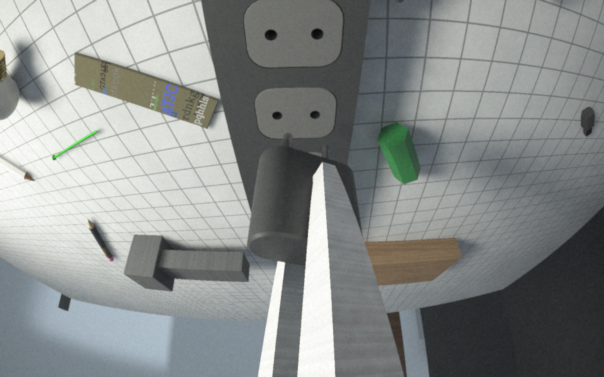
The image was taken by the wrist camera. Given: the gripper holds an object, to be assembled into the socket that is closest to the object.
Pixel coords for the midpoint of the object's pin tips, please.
(307, 141)

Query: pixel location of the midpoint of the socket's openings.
(296, 115)

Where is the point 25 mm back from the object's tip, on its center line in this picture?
(307, 181)

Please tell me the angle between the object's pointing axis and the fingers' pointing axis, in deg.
0.0

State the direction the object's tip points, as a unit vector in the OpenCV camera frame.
[0.00, -0.76, 0.65]

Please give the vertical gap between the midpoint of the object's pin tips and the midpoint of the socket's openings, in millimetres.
16.6

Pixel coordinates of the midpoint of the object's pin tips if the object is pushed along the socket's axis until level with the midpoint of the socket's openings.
(306, 119)

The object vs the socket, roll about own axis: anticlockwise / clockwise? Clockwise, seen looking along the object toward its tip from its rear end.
clockwise

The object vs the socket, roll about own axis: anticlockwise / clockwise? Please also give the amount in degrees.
22.0 degrees clockwise

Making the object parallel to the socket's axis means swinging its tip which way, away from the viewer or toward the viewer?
toward

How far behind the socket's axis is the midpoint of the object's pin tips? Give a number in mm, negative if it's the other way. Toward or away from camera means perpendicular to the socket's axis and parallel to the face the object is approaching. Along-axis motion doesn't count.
+3.1

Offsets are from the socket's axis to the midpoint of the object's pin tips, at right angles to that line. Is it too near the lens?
No
